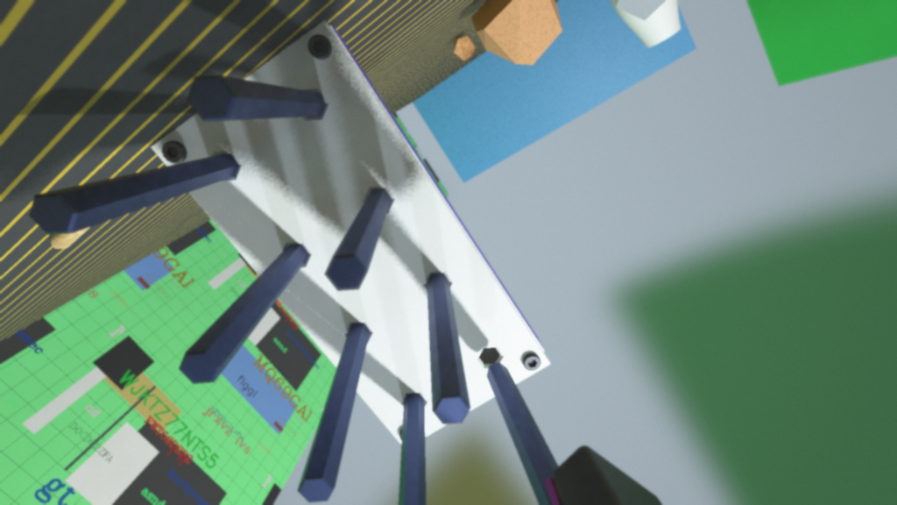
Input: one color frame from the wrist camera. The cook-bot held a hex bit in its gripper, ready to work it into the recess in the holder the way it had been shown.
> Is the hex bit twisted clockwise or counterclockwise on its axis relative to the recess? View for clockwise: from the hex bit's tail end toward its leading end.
Counterclockwise

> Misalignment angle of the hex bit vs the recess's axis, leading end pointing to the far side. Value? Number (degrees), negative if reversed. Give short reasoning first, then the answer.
If it were straight, the hex bit would be seen about 33° from end-on
It's seen about 29° from end-on
Its tail end leans 33 - 29 = 4° to the near side, so its leading end points to the far side
Final answer: 4

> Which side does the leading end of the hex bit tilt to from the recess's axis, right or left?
Left
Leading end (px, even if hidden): (496, 371)
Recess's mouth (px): (490, 357)
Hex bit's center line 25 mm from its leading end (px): (514, 409)
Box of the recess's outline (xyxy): [479, 348, 500, 366]
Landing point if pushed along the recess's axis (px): (492, 358)
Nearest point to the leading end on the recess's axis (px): (493, 370)
